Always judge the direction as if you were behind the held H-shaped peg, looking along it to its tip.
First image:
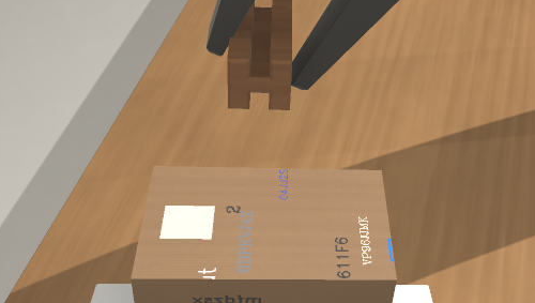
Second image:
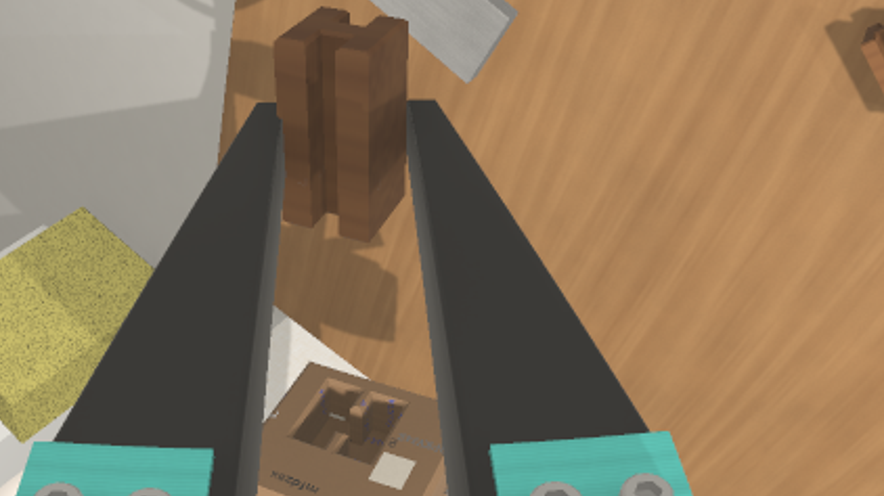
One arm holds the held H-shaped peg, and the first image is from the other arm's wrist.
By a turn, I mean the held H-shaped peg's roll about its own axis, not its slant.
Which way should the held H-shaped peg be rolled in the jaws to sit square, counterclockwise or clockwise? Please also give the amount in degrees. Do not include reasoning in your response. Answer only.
25° counterclockwise

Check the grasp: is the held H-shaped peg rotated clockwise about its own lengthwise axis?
yes
